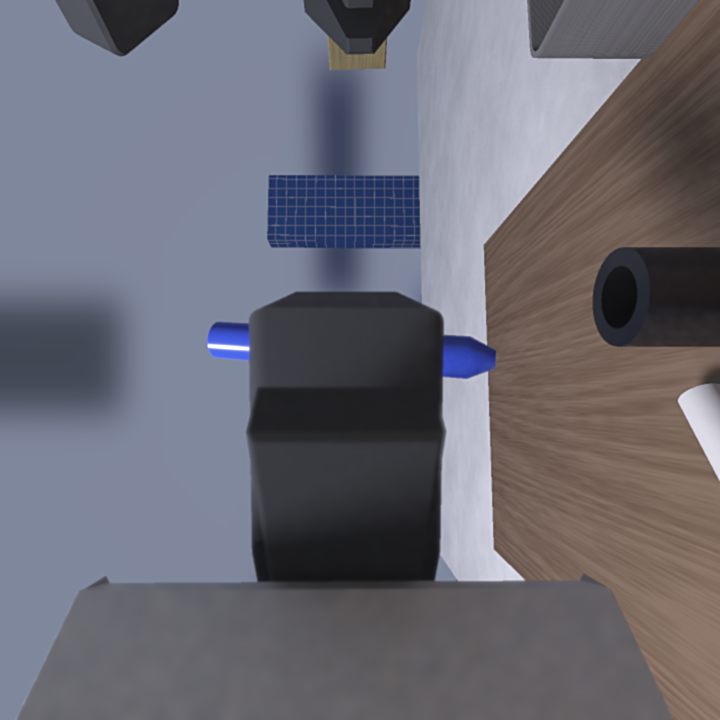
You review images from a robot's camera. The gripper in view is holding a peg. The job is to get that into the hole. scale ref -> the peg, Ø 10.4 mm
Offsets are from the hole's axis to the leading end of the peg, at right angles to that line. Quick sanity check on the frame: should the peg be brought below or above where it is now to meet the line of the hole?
Above
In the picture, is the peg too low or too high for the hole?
It's too low in the picture.
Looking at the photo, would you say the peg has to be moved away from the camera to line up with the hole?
No
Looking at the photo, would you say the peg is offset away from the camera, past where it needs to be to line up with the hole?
Yes
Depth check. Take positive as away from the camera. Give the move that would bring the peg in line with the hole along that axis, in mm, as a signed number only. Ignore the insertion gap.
-21.6
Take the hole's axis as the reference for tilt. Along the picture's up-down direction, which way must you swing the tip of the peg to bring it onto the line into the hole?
Upward
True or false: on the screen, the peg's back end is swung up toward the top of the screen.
True
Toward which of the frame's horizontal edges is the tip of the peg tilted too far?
Toward the bottom edge
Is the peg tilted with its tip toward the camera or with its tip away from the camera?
It's tilted 19° with its tip toward the camera.
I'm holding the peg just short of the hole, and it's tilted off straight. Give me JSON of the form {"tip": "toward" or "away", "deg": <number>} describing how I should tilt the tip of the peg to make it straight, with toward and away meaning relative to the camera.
{"tip": "away", "deg": 19}
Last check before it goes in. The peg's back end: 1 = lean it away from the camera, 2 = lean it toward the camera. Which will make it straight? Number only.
2
